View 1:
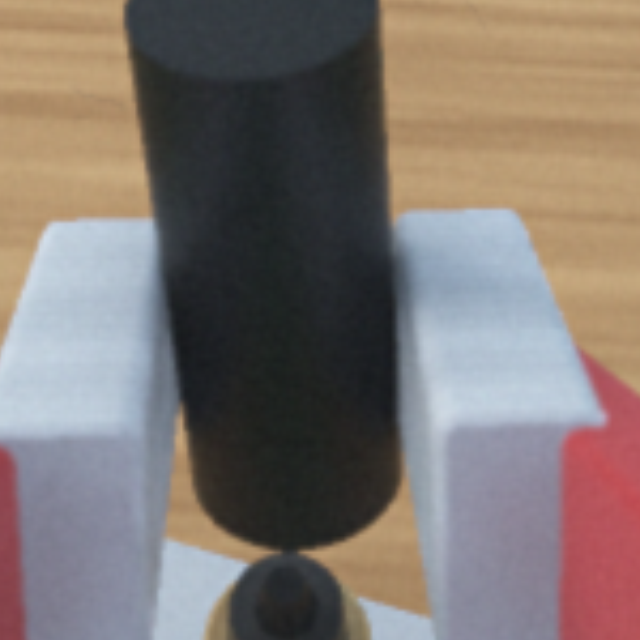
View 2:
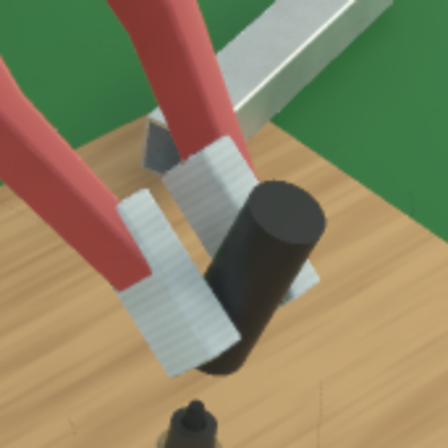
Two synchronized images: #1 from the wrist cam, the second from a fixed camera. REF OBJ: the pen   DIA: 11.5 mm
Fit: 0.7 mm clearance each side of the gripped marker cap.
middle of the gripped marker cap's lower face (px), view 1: [297, 467]
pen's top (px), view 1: [285, 584]
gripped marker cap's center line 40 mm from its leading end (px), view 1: [257, 60]
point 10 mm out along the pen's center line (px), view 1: [283, 536]
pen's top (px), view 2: [196, 405]
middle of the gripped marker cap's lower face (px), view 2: [208, 345]
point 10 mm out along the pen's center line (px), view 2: [202, 371]
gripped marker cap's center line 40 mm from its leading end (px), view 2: [278, 226]
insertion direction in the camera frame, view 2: [-0.07, 0.79, 0.61]
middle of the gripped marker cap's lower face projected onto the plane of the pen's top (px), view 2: [198, 411]
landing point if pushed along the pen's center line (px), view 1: [299, 567]

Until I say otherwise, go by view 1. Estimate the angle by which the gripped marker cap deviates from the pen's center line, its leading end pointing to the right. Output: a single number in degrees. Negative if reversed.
3

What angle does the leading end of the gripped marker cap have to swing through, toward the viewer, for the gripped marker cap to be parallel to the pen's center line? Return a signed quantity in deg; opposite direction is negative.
-16

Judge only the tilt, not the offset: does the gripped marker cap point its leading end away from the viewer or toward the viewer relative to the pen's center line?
toward

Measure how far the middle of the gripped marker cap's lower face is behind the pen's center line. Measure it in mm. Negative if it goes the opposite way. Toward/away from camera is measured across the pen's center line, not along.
1.5

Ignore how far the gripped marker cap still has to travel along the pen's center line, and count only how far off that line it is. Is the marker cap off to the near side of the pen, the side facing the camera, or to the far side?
far

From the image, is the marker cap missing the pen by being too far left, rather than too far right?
No

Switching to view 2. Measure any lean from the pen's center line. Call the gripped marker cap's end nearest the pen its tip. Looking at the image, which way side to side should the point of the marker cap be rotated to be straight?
Right

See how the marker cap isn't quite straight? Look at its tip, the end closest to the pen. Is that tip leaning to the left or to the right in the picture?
Left
